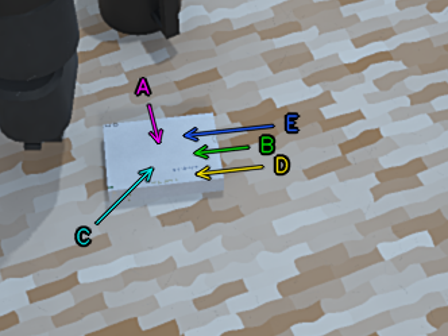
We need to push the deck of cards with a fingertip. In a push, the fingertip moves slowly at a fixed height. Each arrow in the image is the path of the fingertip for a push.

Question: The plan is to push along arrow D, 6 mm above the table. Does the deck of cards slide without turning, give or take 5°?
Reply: No
